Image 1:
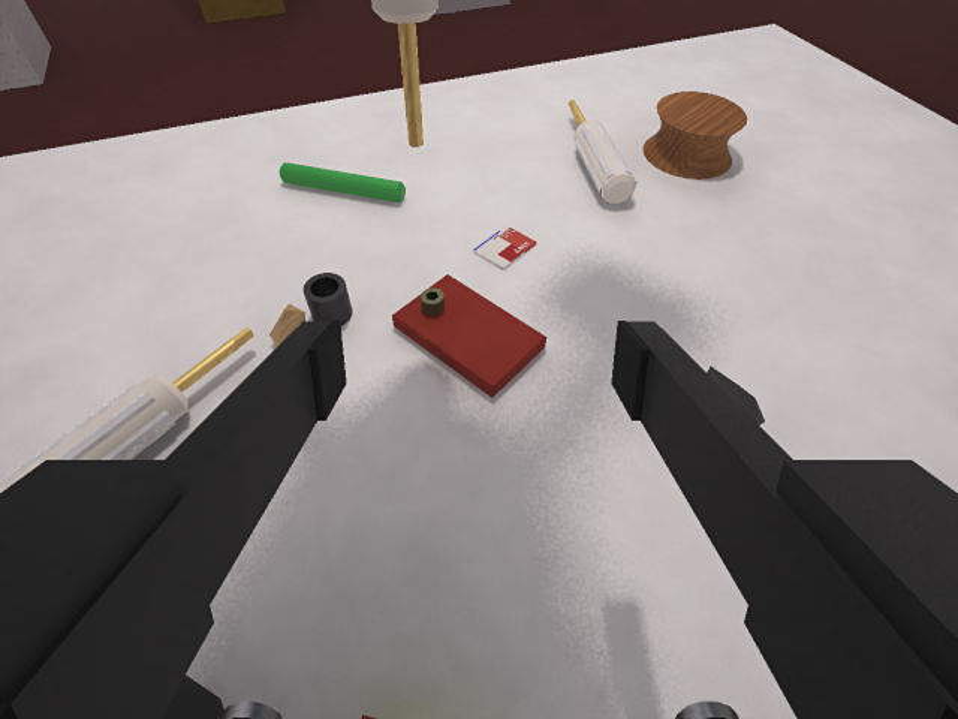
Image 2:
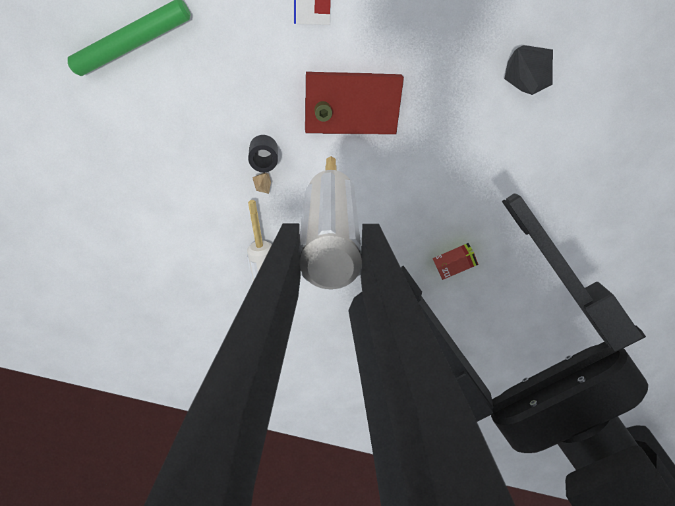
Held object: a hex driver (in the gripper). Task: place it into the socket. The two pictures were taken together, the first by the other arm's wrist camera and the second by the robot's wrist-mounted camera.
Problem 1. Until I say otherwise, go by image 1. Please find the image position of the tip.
[416, 145]
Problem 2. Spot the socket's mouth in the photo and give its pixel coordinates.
[432, 295]
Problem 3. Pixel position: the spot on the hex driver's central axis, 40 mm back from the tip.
[407, 29]
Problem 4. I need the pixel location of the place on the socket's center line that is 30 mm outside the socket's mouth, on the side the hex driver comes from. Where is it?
[428, 250]
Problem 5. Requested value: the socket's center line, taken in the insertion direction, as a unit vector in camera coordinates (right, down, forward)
[-0.01, 0.62, 0.79]
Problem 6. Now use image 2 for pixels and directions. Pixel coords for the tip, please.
[330, 161]
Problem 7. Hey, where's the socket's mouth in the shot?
[323, 113]
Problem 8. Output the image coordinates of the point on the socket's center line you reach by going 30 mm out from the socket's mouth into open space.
[327, 128]
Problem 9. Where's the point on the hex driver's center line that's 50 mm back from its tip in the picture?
[330, 194]
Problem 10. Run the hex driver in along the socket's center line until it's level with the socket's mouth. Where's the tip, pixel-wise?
[319, 112]
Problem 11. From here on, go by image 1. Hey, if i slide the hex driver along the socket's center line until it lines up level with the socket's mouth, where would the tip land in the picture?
[429, 292]
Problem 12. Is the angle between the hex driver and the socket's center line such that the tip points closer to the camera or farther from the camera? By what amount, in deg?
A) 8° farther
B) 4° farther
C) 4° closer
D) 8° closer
D
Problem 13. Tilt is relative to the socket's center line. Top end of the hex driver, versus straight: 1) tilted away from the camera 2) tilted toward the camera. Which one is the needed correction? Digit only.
2
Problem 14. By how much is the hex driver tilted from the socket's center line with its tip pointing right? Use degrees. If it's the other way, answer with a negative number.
-1
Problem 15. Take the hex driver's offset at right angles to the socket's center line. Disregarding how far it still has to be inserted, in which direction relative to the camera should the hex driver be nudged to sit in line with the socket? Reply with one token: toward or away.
toward
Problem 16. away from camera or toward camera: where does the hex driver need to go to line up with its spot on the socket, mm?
toward camera, 2.6 mm
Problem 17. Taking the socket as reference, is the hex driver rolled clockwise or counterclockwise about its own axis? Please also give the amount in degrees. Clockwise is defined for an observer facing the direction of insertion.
Hard to tell from this view: probably between 22° clockwise and 7° counterclockwise. I'd look again from closer, or from another side.
